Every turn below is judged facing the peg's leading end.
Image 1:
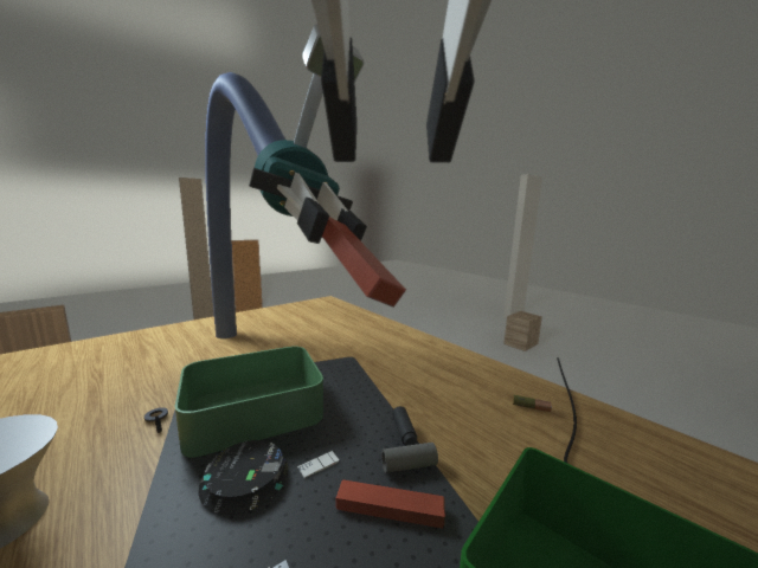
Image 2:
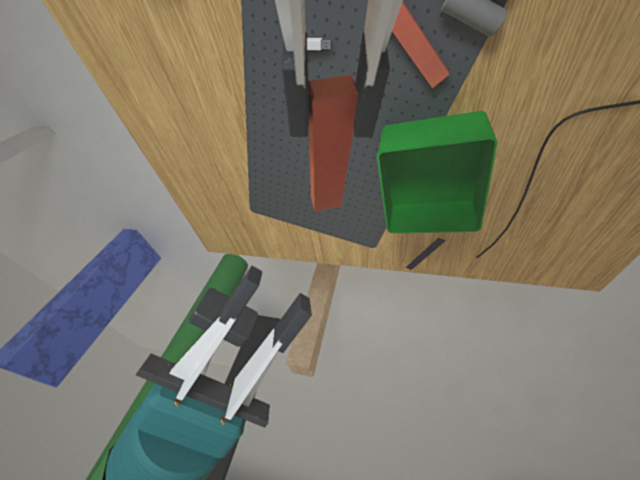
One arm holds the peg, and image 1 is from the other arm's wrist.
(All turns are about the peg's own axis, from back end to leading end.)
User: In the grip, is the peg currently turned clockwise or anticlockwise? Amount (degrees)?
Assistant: clockwise, 12°

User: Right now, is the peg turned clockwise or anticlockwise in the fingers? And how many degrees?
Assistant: clockwise, 12°
